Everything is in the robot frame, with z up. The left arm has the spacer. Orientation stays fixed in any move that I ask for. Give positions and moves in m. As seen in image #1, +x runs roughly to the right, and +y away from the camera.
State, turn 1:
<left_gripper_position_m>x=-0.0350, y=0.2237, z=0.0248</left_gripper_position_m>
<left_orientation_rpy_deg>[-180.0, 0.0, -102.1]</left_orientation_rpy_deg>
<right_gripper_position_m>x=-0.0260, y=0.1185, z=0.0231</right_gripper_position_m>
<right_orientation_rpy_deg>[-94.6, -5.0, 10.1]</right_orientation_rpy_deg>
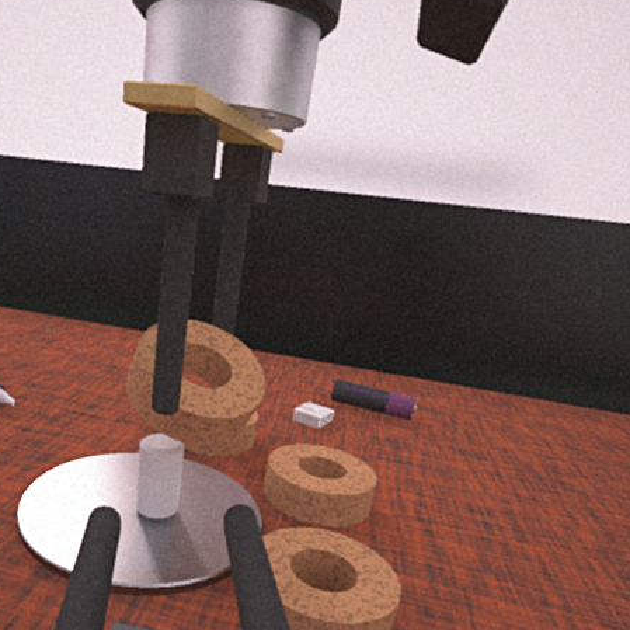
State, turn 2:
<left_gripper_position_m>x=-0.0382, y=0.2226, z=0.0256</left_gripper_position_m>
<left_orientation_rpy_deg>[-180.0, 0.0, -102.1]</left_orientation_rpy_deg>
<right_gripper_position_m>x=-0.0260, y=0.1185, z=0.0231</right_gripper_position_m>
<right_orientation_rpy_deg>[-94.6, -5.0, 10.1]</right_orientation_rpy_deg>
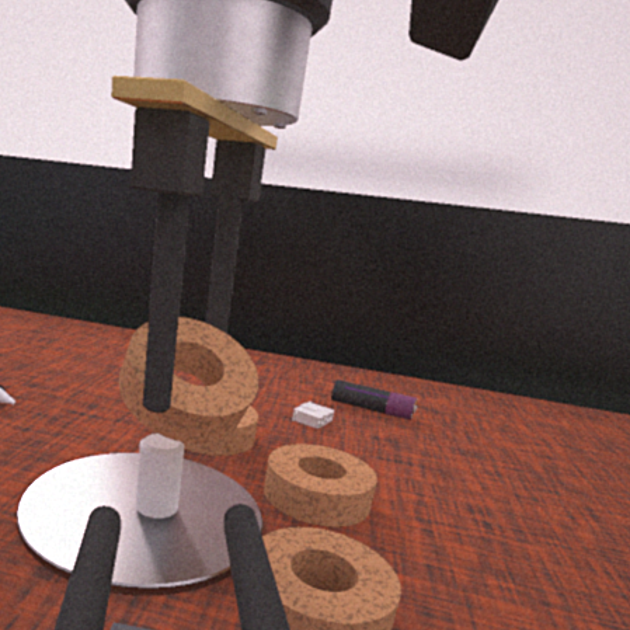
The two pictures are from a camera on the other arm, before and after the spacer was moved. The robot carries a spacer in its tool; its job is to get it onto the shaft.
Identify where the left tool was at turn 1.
x=-0.0350, y=0.2237, z=0.0248
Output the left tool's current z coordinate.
0.0256 m
